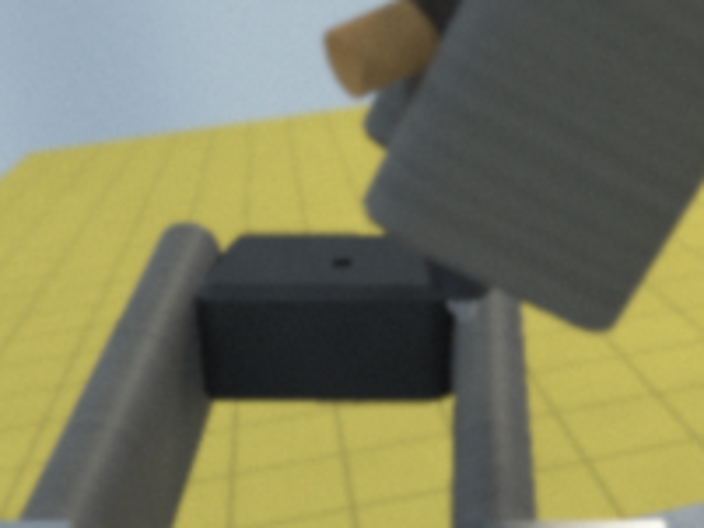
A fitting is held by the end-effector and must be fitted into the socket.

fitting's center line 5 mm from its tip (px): [462, 284]
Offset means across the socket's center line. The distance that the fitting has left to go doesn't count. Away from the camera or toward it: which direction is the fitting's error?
Toward the camera.
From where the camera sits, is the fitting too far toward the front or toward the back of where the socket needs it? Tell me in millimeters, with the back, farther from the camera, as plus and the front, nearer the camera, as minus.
-21.6 mm
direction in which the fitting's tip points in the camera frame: [-0.03, 0.56, 0.83]
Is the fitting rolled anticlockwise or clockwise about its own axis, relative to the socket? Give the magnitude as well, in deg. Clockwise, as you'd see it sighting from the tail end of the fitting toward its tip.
Hard to tell from this view: probably between 4° anticlockwise and 53° anticlockwise. I'd look again from closer, or from another side.
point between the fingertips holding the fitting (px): [469, 220]
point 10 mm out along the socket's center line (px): [338, 190]
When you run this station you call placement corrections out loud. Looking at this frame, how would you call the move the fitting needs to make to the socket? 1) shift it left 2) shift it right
1
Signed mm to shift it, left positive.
14.7 mm
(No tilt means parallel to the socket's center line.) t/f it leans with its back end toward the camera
true
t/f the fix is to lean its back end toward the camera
false
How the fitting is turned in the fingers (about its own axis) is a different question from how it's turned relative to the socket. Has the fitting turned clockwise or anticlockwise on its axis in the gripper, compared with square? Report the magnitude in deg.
Unclear from this view: somewhere between 17° anticlockwise and 66° anticlockwise. I'd look again from closer, or from another side.
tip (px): [461, 310]
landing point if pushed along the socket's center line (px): [461, 318]
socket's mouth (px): [342, 262]
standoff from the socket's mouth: 1.1 mm
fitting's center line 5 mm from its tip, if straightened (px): [461, 269]
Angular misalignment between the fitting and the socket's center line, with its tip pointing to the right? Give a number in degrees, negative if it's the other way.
2
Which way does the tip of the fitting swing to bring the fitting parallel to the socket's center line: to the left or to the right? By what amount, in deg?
left, 2°
